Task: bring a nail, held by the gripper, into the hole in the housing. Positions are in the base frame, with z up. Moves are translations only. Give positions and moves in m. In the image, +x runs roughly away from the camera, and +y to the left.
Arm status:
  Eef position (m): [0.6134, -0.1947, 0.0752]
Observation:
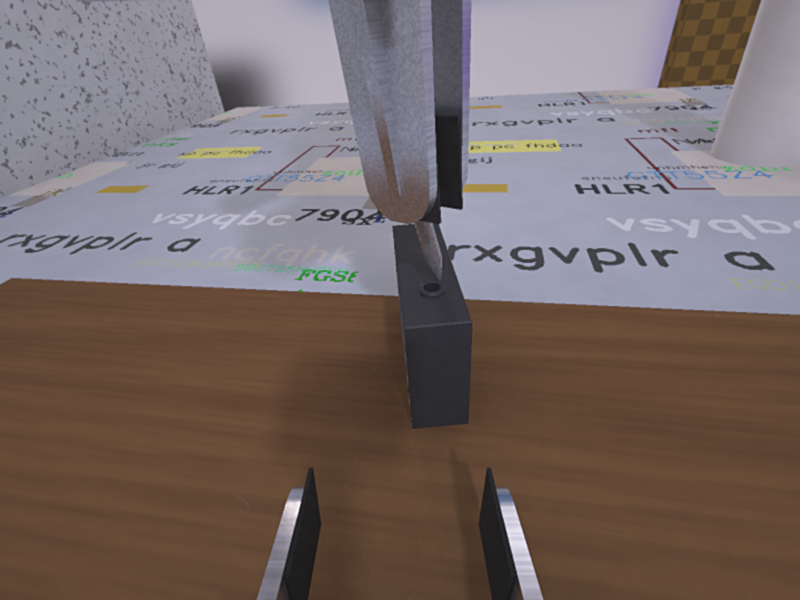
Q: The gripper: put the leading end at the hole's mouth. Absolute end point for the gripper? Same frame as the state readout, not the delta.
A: [0.6098, -0.1915, 0.0748]
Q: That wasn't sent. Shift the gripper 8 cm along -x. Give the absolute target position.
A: [0.5334, -0.1947, 0.0752]
